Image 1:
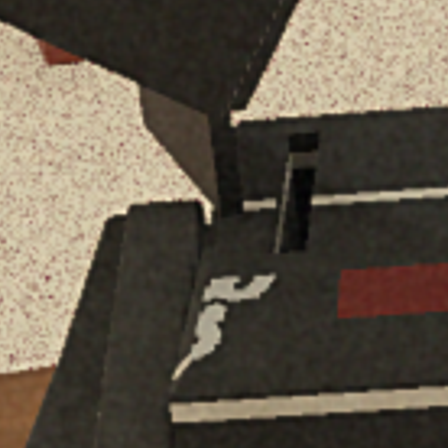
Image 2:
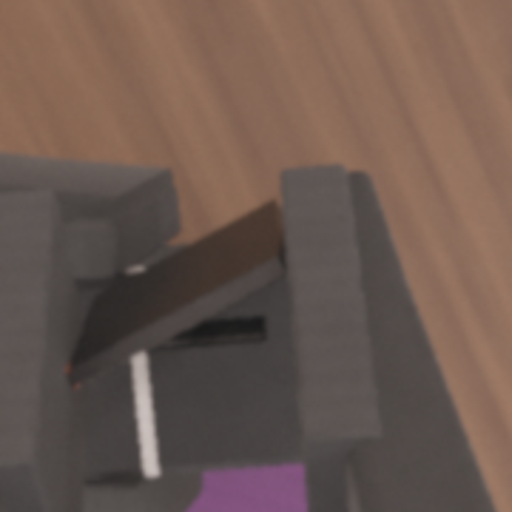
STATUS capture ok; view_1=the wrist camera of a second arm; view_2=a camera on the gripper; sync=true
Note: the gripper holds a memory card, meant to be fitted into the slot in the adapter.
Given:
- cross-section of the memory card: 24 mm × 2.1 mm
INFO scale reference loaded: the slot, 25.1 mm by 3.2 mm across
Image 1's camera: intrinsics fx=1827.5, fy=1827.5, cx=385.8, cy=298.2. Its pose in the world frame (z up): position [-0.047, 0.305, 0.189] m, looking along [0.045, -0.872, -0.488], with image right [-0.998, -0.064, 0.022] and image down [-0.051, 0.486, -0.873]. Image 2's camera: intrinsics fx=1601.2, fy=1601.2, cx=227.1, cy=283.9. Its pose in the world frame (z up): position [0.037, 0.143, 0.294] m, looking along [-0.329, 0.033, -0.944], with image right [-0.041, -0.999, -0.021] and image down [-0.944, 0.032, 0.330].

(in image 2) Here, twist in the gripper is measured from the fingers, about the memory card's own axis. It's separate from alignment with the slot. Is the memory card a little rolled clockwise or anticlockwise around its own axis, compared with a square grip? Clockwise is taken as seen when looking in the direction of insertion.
Anticlockwise

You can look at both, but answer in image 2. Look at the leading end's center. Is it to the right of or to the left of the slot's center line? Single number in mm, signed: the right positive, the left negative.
3.4

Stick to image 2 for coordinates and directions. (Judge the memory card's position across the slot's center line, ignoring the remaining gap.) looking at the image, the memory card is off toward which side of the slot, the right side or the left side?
the right side

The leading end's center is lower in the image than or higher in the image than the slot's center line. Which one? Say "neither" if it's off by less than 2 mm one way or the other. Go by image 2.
Higher

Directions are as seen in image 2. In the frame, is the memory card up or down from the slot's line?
It's up from the line in the frame.

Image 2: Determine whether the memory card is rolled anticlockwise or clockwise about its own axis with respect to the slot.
Anticlockwise

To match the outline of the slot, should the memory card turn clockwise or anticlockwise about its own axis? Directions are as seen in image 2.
Clockwise
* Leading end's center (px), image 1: x=191, y=167
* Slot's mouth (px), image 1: x=296, y=188
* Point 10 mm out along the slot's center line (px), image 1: x=283, y=84
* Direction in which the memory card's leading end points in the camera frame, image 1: [0.08, 0.88, 0.47]
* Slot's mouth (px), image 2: x=160, y=337
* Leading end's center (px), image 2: x=188, y=254
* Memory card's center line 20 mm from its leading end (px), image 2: x=180, y=294
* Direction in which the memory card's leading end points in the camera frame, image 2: [0.02, -0.23, 0.97]
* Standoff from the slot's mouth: 0.9 mm
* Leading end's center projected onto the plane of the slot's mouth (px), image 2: x=188, y=253
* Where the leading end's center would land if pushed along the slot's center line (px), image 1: x=192, y=176
